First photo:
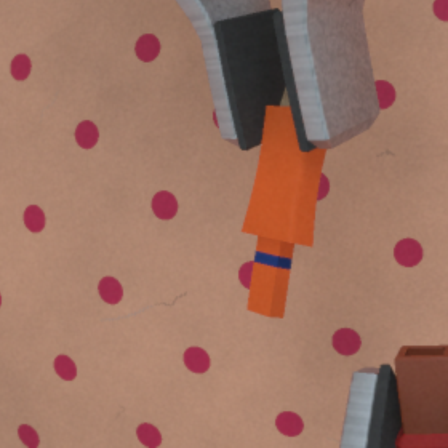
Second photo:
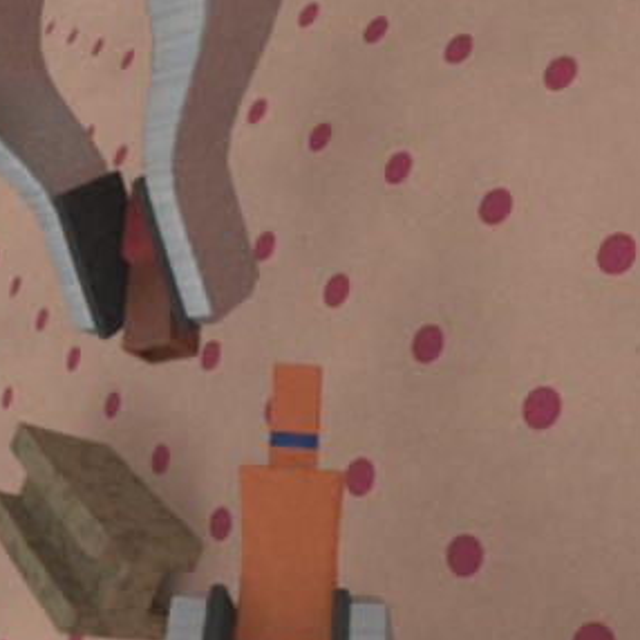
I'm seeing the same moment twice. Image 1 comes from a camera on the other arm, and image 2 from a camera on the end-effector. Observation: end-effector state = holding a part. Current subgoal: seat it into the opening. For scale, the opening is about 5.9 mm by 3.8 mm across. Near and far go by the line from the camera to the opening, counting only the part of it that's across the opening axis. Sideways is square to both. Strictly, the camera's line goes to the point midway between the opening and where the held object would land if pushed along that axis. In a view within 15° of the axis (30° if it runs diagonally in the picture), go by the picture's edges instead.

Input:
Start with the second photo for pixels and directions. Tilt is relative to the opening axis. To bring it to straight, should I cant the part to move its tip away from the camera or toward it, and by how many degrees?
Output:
Tip away from the camera, 16.4°
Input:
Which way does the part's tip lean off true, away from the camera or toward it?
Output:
Toward
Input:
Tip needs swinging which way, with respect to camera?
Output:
Away from the camera.
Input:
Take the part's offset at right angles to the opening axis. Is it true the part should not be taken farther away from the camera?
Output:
No
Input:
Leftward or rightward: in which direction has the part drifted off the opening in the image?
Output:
Rightward
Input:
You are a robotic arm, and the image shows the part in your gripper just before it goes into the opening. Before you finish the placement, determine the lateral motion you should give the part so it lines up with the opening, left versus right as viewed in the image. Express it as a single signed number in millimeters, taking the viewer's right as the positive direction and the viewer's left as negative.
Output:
-17.0 mm
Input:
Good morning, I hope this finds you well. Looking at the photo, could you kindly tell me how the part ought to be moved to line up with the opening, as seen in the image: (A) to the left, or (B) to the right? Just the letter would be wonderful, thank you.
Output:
A
